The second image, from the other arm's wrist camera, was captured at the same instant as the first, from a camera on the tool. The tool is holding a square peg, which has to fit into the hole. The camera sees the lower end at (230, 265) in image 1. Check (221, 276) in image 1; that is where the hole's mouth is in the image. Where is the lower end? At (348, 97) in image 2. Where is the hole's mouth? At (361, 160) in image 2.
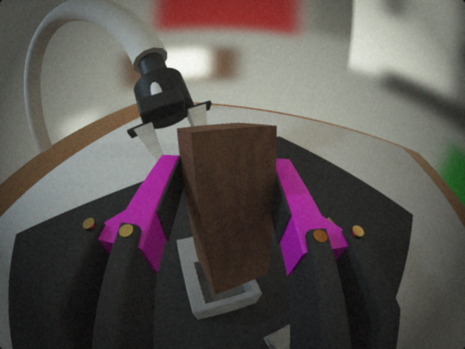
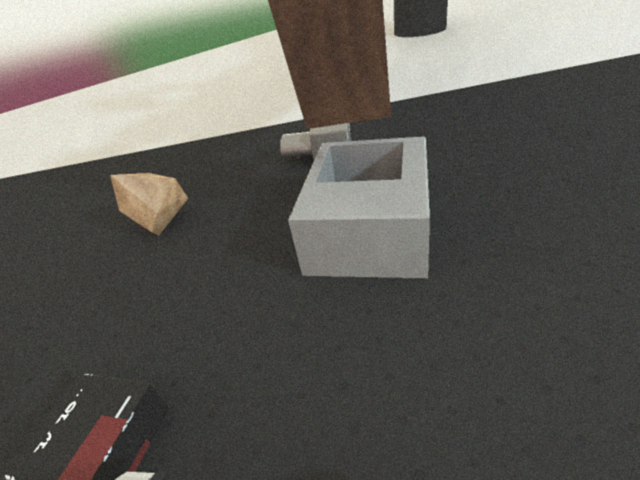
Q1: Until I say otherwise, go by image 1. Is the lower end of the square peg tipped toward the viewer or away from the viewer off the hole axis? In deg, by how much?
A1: toward, 16 degrees

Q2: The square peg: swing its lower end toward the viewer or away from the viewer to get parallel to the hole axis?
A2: away

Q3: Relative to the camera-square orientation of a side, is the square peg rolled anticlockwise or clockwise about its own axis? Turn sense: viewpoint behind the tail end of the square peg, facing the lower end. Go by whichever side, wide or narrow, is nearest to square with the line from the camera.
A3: anticlockwise

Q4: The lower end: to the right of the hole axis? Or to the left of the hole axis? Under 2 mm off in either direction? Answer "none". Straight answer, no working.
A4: right

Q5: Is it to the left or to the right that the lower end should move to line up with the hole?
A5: left

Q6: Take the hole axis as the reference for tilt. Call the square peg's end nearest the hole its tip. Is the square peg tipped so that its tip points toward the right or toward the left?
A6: Its tip points toward the right.

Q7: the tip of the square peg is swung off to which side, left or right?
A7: right

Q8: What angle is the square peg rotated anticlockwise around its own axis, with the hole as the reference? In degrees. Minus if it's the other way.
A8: 6

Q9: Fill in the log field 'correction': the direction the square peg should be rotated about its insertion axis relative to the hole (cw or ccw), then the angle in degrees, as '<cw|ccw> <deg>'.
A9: cw 6

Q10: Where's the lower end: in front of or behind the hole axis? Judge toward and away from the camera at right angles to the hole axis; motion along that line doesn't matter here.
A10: in front

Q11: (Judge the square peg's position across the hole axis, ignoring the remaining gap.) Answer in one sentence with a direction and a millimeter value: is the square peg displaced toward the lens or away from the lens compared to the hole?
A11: It is displaced 3 mm toward the lens.

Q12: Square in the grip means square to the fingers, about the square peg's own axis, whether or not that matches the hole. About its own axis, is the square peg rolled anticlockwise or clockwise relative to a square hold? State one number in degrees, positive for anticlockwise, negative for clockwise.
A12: 24
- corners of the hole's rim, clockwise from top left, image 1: (193, 262), (236, 252), (252, 289), (205, 303)
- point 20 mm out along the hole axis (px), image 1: (221, 265)
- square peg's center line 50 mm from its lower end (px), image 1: (225, 194)
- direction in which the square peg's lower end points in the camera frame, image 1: [0.04, 0.94, 0.33]
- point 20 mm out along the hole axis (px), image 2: (357, 117)
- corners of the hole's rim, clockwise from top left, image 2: (329, 145), (403, 141), (401, 179), (315, 182)
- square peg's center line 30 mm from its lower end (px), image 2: (334, 23)
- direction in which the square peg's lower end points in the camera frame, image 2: [0.20, 0.56, 0.80]
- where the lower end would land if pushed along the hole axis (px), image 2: (354, 156)
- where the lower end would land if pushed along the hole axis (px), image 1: (228, 280)

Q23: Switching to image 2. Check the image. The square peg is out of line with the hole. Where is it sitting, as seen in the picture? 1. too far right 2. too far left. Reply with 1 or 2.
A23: 2

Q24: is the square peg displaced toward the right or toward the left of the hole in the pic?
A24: toward the left
